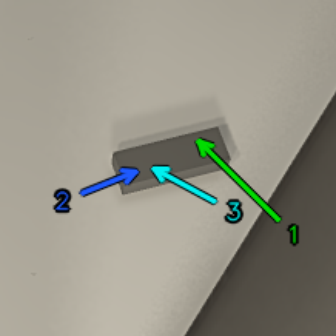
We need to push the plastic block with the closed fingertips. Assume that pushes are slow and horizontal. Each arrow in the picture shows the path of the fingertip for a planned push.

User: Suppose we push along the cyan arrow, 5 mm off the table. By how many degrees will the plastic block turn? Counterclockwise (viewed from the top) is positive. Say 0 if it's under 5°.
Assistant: -19
